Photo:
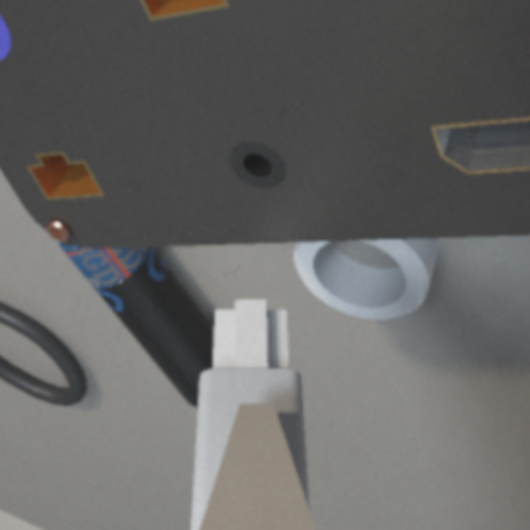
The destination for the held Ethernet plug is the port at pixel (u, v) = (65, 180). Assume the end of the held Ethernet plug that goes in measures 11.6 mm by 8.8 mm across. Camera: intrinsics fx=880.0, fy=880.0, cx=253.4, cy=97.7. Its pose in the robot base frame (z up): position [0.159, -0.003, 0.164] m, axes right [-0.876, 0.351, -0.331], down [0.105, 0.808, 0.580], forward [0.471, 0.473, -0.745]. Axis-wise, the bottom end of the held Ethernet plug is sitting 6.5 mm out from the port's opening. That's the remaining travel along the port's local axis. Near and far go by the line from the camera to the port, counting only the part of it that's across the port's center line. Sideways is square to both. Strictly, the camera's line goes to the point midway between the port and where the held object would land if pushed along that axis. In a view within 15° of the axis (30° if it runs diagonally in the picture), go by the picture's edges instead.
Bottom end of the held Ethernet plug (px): x=251, y=322
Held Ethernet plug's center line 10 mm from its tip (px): x=251, y=370
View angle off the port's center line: 52.9°
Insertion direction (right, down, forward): [0.33, -0.58, 0.74]
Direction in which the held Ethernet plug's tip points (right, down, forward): [0.00, -0.53, 0.85]
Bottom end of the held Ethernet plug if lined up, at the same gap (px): x=46, y=205
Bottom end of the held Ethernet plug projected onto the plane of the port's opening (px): x=263, y=294
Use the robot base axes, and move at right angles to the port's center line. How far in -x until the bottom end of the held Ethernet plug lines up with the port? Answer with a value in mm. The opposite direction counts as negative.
-27.8
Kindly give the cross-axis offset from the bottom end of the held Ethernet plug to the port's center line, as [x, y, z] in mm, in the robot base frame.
[27.8, -27.9, 0.0]
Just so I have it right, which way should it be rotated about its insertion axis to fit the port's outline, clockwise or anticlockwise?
Anticlockwise
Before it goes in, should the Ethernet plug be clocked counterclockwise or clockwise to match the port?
counterclockwise
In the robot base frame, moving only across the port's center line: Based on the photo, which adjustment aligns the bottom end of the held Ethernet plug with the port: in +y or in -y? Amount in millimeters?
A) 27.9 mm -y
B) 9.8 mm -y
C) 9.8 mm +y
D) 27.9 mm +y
A
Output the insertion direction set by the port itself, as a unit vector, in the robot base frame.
[0.00, 0.00, -1.00]
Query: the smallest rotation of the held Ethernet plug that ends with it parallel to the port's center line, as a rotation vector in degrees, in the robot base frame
[1, 20, 0]
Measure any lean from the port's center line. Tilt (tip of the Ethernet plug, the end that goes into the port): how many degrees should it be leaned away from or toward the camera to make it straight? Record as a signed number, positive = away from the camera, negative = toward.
-13.9°
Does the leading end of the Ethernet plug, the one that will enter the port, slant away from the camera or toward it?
away
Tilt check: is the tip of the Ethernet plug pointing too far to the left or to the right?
left
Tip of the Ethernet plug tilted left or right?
Left
